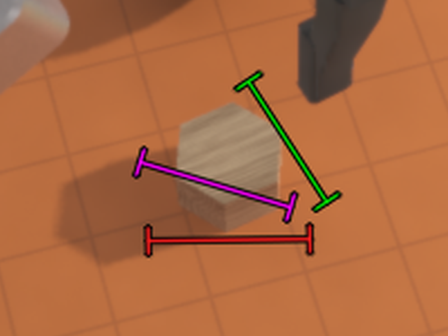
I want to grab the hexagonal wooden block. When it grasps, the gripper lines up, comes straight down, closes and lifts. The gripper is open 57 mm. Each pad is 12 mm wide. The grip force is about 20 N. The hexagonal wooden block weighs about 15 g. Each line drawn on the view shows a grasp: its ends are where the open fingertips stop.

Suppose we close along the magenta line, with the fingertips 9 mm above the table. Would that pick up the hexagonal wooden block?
Yes.
